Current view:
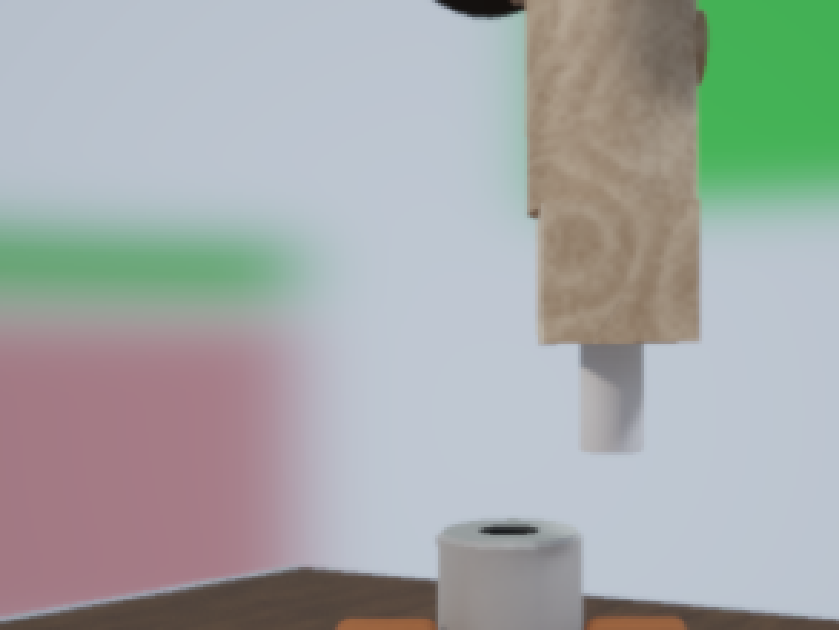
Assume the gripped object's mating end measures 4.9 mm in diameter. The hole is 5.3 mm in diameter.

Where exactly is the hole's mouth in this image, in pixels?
(509, 530)
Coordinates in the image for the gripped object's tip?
(611, 451)
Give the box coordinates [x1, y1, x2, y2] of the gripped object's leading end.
[579, 447, 643, 454]
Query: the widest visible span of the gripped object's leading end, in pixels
64 px
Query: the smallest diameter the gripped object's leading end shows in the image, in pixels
6 px
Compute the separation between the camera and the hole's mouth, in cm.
8.9 cm
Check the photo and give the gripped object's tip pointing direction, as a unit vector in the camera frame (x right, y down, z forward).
[0.01, 1.00, 0.06]
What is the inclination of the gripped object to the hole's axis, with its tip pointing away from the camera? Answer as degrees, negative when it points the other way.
0.0
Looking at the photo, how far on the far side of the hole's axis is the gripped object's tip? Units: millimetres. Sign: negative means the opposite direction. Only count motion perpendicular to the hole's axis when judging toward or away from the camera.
-7.6
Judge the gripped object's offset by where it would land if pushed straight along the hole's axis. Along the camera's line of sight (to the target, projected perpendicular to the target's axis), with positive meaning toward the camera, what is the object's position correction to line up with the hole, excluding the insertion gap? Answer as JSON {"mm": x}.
{"mm": -7.6}
